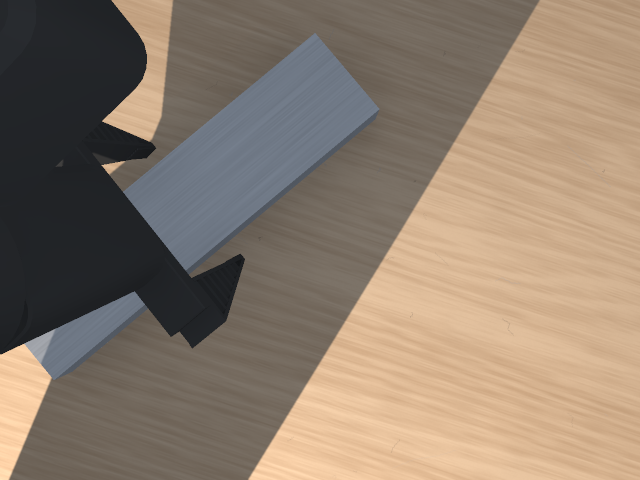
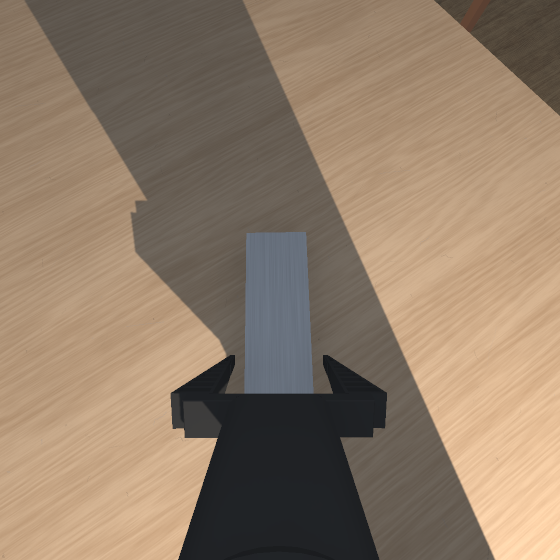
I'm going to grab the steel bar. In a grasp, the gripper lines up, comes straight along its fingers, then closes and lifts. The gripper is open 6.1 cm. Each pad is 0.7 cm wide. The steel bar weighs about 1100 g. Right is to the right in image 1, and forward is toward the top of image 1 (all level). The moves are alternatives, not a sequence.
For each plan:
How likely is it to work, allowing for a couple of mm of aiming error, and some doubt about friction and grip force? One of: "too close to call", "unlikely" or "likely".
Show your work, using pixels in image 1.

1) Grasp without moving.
Open fingertips: [151, 153] and [235, 257]
Their height above the table: 0.9 cm
Way in: clear.
The fingers overlap it by 1.1 cm from their tips.
Width at the pads: 4.4 cm
Once gripped, the pads press on it head-on.
Weight: about 1100 g
Center of mass: [190, 206]
The pads can hold that.
Answer: likely

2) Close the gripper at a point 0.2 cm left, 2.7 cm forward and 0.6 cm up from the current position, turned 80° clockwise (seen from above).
Open fingertips: [142, 196] and [232, 93]
Their height above the table: 1.5 cm
Way in: a finger hits the steel bar at [130, 189].
Answer: unlikely

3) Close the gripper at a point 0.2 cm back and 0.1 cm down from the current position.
Open fingertips: [151, 159] and [234, 263]
Their height above the table: 0.8 cm
Way in: clear.
The fingers overlap it by 1.2 cm from their tips.
Width at the pads: 4.4 cm
Once gripped, the pads press on it head-on.
Weight: about 1100 g
Center of mass: [190, 206]
The pads can hold that.
Answer: likely

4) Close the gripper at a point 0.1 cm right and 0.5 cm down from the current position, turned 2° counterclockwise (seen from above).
Open fingertips: [154, 156] and [239, 256]
Their height above the table: 0.4 cm
Way in: clear.
The fingers overlap it by 1.6 cm from their tips.
Width at the pads: 4.3 cm
Once gripped, the pads press on it head-on.
Weight: about 1100 g
Center of mass: [190, 206]
The pads can hold that.
Answer: likely

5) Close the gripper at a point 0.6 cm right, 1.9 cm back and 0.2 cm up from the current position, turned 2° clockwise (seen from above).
Open fingertips: [165, 192] and [245, 301]
Their height above the table: 1.1 cm
Way in: a finger hits the steel bar at [148, 197].
Answer: unlikely
